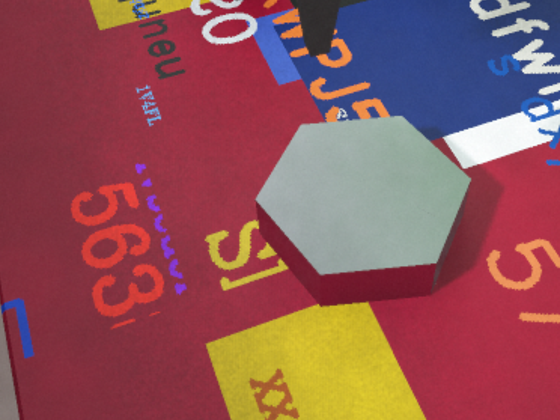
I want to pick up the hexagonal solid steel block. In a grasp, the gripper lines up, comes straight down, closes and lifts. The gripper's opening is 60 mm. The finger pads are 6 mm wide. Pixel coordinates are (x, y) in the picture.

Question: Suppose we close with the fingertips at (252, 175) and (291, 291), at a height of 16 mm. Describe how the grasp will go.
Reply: It slips out as the fingers close.
